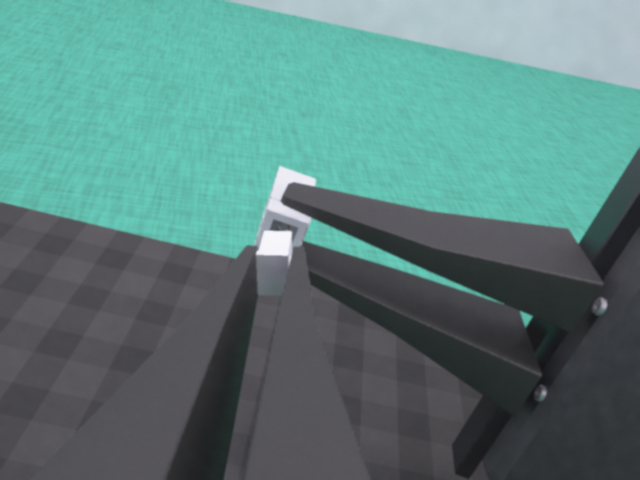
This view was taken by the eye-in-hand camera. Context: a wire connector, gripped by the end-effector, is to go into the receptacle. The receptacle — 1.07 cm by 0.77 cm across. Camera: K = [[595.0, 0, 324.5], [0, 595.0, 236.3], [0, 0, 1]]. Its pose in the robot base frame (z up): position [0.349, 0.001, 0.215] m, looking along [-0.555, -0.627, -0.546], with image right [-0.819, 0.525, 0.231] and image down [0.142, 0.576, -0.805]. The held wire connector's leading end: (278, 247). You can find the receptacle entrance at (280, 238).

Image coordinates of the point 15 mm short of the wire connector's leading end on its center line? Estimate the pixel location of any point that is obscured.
(272, 275)

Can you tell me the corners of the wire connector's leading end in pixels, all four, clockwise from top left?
(264, 230), (291, 231), (292, 264), (265, 263)

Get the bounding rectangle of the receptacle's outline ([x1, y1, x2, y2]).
[262, 219, 298, 258]

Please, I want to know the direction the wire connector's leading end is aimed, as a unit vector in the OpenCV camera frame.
[0.03, -0.45, 0.89]

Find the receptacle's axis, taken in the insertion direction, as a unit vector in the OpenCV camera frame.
[0.03, -0.44, 0.90]

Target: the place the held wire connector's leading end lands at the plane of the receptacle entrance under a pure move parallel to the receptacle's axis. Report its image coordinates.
(281, 234)

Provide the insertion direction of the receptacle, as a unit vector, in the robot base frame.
[-0.59, -0.80, -0.12]

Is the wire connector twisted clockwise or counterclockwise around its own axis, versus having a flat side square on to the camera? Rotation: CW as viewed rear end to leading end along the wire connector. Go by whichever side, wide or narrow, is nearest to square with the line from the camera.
Counterclockwise

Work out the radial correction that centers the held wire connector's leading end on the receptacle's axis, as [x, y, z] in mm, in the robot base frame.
[0.1, 0.1, -1.4]

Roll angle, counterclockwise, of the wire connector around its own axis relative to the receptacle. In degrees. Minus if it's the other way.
19

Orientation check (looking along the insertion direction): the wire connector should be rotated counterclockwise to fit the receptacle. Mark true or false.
False

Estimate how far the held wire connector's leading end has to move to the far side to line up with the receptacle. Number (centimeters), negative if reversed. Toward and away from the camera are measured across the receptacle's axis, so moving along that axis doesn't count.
0.14

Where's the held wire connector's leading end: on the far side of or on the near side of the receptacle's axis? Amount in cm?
Near side, 0.14 cm

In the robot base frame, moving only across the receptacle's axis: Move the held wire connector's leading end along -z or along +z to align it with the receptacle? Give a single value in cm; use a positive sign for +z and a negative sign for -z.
-0.14
